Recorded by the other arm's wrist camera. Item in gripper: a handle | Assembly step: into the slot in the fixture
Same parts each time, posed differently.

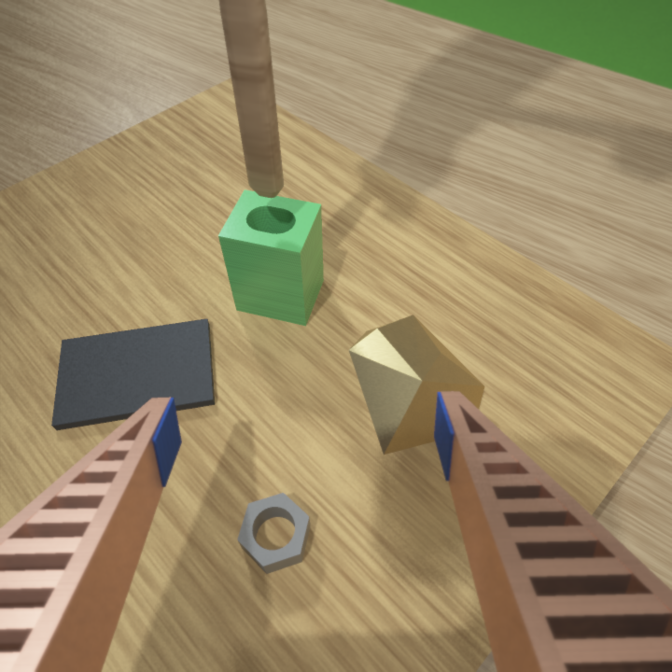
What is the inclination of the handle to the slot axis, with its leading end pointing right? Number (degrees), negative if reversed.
0.0
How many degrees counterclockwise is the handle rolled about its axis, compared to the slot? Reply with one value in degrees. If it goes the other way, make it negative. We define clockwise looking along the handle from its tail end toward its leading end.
0.0
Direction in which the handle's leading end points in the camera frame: [0.00, 0.58, 0.82]
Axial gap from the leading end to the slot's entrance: 12.0 mm

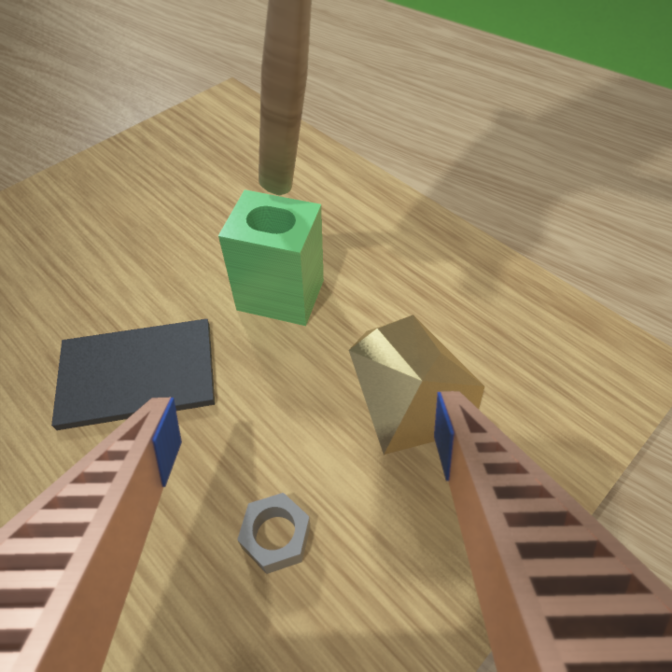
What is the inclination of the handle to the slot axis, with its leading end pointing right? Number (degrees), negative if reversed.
-5.6
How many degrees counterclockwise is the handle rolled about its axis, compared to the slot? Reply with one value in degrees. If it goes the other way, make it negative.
0.0
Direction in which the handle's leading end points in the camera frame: [-0.15, 0.26, 0.95]
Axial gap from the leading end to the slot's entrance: 5.4 mm

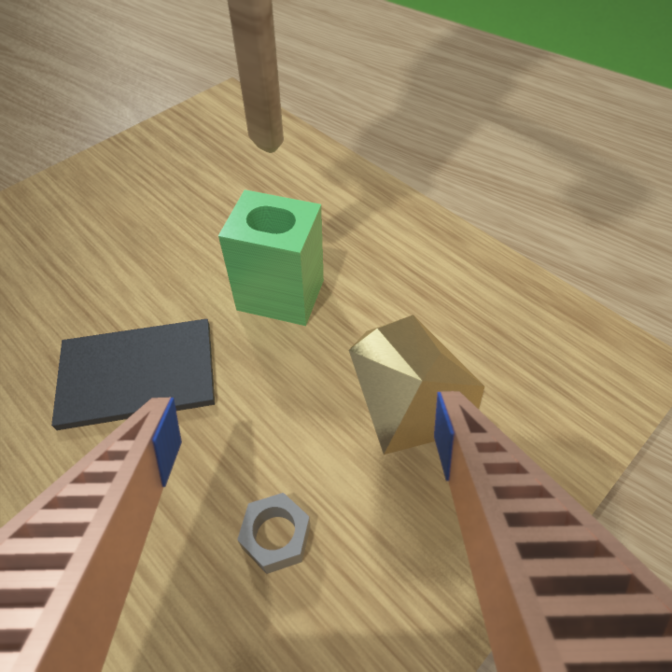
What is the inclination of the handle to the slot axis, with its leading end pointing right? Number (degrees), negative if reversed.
0.0
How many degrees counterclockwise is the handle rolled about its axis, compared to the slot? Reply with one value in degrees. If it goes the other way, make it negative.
-16.4
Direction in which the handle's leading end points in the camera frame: [-0.02, 0.46, 0.89]
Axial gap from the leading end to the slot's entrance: 26.1 mm

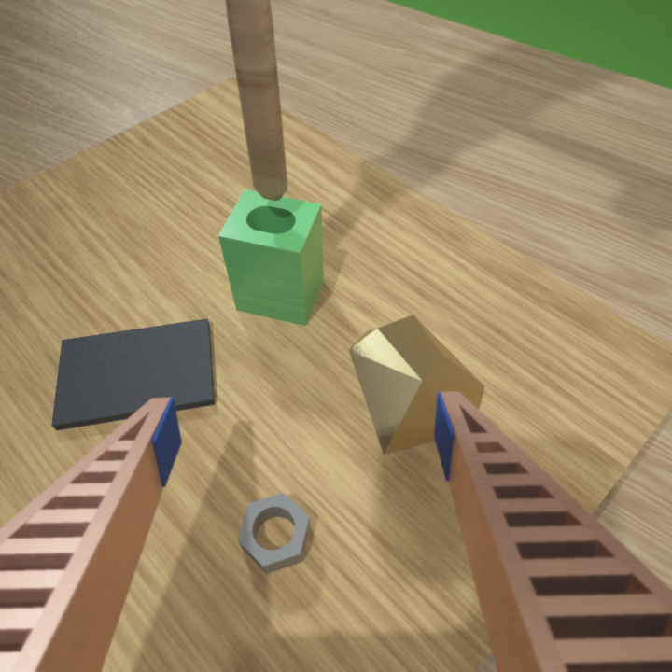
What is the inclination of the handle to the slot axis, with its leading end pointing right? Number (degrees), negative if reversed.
0.0
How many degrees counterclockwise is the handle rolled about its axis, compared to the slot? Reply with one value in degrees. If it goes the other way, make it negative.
0.0
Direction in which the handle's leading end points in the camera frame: [0.00, 0.58, 0.82]
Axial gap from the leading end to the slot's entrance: 8.6 mm

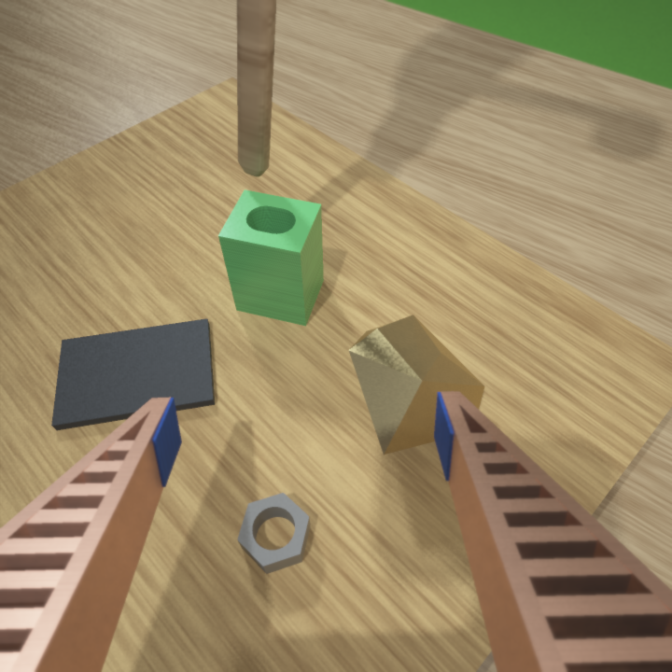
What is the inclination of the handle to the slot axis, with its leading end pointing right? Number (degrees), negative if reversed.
-8.2
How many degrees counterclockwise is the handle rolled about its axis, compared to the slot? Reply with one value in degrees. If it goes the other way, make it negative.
-6.8
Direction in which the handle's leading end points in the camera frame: [-0.13, 0.62, 0.77]
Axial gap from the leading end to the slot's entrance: 3.1 mm

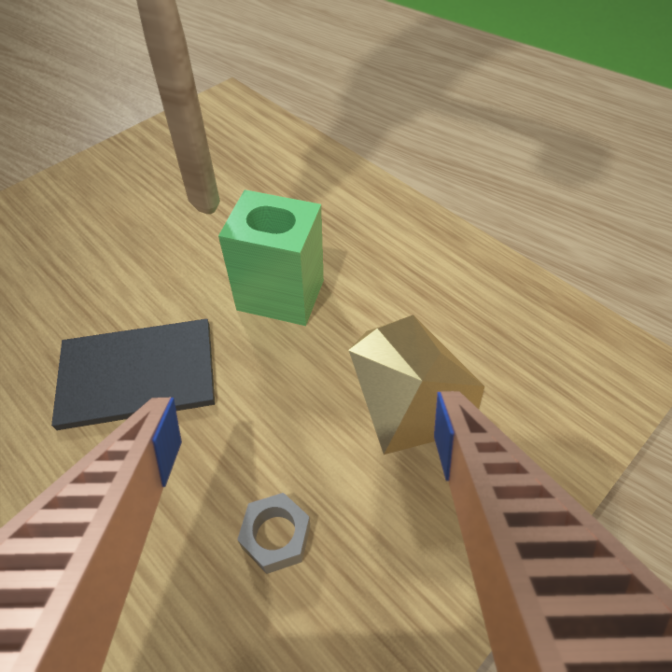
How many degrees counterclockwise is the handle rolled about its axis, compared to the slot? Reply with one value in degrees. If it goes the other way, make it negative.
-11.3
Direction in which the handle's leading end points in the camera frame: [0.01, 0.62, 0.78]
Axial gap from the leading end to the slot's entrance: 1.9 mm

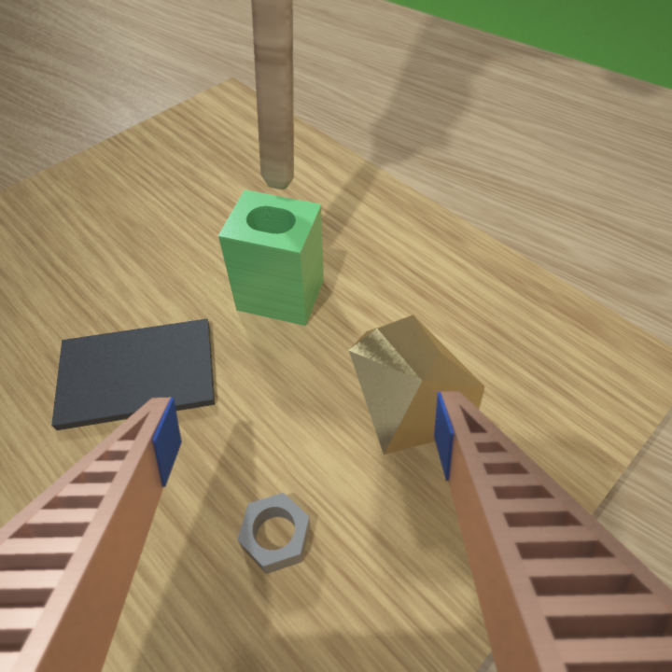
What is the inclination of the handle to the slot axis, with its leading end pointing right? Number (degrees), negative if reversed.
-4.3
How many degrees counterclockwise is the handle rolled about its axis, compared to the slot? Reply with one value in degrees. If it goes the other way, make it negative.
-3.8
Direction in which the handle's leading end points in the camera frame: [-0.04, 0.72, 0.69]
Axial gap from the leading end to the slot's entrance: 7.8 mm

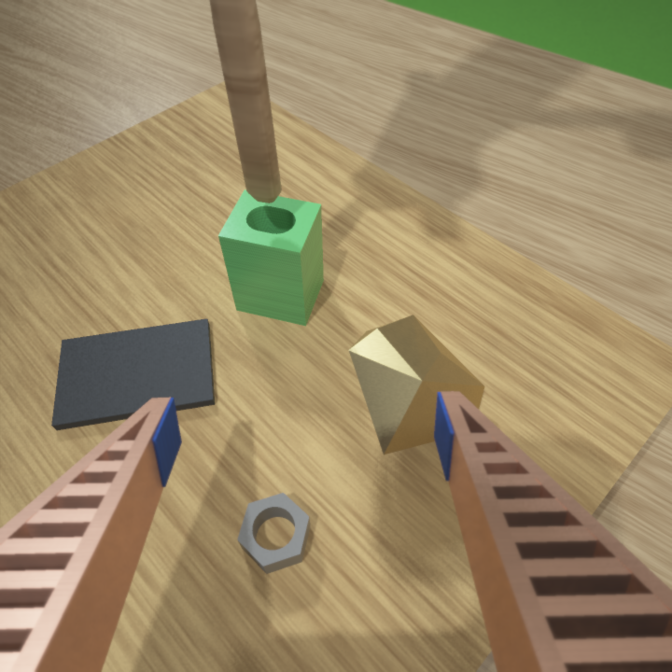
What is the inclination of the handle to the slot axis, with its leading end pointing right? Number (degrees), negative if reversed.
1.2
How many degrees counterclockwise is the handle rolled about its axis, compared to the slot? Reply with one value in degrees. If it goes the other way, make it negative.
2.5
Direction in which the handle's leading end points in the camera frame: [0.02, 0.54, 0.84]
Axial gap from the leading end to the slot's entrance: 10.2 mm
